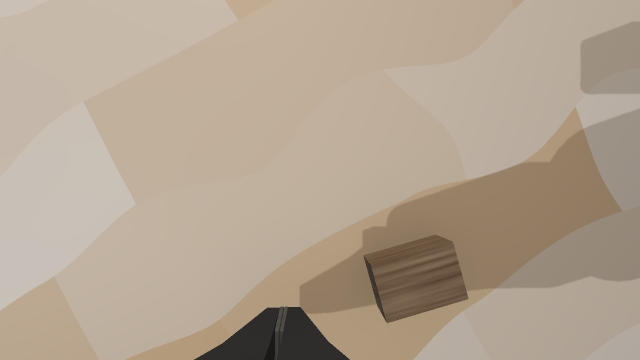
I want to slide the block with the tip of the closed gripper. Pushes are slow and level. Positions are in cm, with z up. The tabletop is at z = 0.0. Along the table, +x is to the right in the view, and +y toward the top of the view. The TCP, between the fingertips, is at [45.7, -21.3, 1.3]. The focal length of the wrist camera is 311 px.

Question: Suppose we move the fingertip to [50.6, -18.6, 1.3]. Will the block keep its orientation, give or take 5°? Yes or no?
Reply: No

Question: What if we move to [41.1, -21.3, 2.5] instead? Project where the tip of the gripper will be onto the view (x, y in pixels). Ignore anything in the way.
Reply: [156, 338]

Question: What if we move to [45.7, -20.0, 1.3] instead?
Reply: [284, 289]
